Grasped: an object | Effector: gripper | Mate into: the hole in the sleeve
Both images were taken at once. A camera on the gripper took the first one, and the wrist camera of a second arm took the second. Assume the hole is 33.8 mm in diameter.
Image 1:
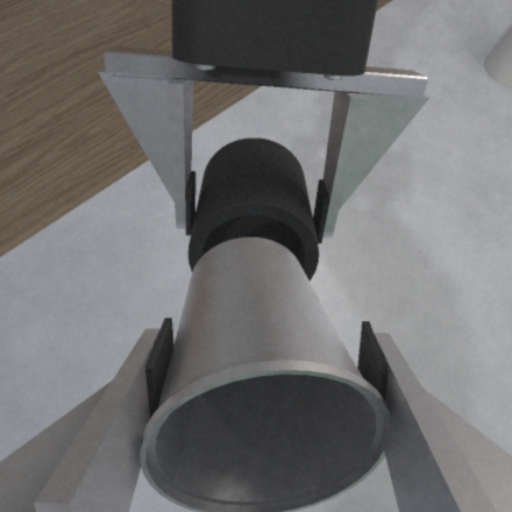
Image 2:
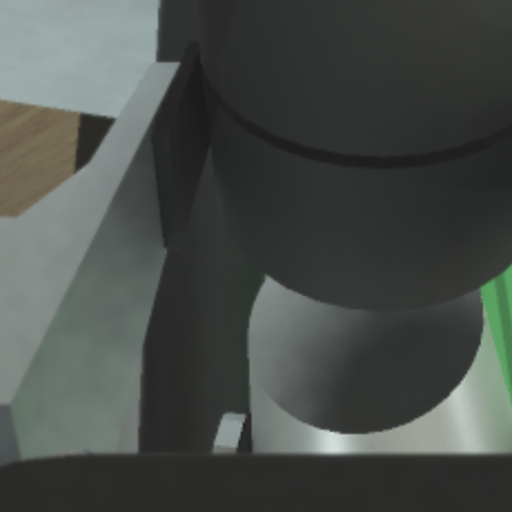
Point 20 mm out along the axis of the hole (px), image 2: (382, 271)
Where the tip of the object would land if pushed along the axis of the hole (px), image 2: (364, 205)
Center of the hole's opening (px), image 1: (253, 259)
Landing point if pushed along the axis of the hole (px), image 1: (247, 242)
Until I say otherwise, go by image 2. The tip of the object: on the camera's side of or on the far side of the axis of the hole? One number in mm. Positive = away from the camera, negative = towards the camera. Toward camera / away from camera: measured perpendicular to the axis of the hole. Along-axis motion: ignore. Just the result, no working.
-6.6
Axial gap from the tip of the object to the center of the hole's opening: 20.0 mm
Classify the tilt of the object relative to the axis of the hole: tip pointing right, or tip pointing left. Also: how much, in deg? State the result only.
6° left
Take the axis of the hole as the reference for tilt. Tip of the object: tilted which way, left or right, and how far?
6° to the left
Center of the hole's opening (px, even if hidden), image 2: (382, 164)
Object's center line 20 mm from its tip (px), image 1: (254, 336)
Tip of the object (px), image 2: (365, 314)
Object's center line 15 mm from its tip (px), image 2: (376, 387)
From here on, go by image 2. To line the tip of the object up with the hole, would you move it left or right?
Right
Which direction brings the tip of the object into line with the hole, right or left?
Right
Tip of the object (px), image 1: (247, 283)
